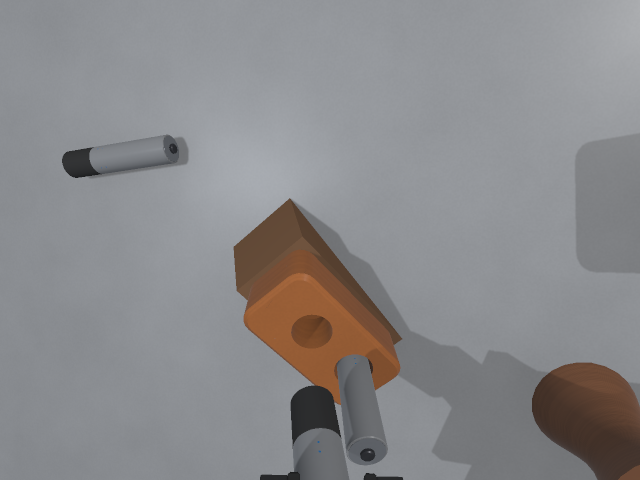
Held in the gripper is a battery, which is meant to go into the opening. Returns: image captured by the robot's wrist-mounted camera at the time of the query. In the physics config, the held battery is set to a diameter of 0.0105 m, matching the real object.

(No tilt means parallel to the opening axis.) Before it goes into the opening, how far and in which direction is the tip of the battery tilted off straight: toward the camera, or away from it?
3° away from the camera

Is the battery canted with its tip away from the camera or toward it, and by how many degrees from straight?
Tip away from the camera, 3°

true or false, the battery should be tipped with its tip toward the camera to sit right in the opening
true

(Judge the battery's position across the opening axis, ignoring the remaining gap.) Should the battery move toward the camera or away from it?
toward

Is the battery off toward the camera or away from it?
away

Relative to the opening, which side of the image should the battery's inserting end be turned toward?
Right

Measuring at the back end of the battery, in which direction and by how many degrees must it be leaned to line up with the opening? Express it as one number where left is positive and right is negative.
+4°
